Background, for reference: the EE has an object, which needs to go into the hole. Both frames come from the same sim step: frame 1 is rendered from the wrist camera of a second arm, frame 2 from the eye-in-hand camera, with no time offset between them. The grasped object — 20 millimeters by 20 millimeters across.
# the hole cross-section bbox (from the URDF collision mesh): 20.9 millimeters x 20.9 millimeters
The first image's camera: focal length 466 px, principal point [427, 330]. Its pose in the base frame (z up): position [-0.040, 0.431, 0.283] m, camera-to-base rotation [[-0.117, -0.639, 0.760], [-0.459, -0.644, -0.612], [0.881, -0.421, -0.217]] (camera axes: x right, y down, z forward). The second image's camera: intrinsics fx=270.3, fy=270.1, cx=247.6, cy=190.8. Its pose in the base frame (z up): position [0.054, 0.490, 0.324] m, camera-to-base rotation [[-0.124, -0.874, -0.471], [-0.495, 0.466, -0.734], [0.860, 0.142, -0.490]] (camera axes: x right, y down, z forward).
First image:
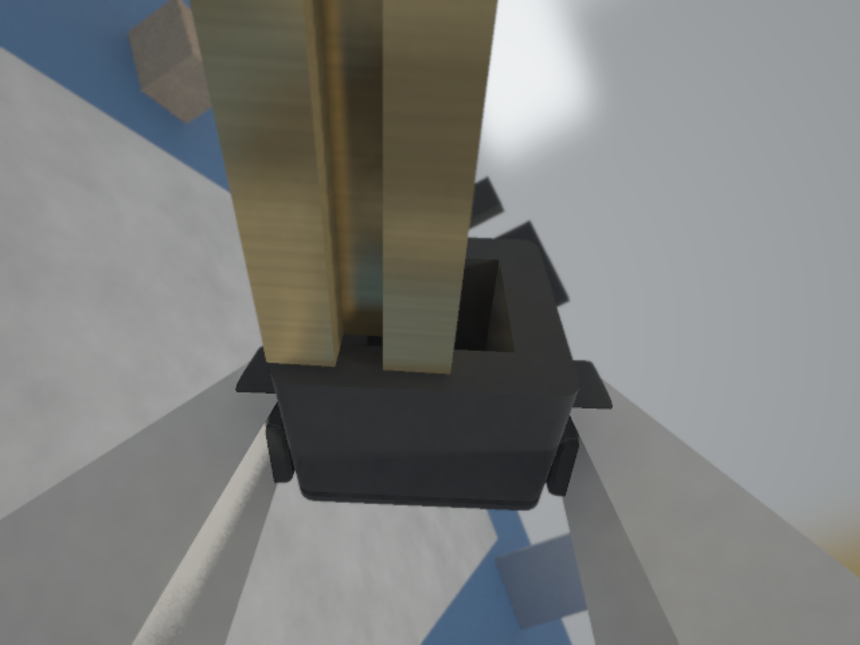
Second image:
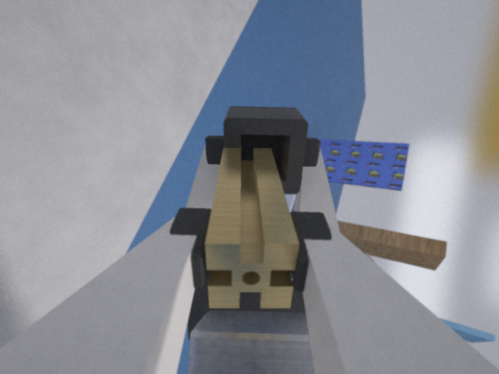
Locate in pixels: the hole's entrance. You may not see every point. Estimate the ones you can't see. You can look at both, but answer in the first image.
[428, 296]

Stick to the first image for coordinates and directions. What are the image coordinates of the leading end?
[370, 313]

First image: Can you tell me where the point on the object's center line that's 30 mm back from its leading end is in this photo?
[364, 31]

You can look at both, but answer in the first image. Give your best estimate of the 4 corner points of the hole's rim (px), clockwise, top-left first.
[362, 253], [499, 259], [515, 352], [337, 344]

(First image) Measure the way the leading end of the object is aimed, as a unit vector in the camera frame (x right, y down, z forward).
[-0.06, 0.77, 0.63]

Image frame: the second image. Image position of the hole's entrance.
[264, 158]

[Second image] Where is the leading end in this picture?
[246, 170]

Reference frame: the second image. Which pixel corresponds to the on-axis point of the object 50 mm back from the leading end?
[249, 242]

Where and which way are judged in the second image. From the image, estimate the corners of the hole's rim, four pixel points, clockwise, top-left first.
[239, 134], [290, 135], [286, 181], [239, 180]

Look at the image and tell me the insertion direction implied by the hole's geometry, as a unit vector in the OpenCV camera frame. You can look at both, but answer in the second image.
[0.01, -0.47, 0.88]

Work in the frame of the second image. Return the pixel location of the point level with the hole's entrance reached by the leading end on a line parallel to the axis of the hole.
[246, 169]

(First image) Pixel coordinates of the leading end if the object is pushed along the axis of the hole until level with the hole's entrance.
[370, 317]

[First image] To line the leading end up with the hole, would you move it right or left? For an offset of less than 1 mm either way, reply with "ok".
Right

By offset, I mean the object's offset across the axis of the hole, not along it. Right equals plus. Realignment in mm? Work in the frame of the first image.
7.6 mm

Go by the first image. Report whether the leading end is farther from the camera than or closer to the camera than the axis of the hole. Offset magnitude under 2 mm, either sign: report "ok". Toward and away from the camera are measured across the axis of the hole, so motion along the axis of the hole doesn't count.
Closer

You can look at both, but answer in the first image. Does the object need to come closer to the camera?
No.

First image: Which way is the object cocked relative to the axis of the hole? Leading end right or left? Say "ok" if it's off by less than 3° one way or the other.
ok

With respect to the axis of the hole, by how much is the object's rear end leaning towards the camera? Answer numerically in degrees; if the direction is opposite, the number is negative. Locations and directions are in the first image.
-1
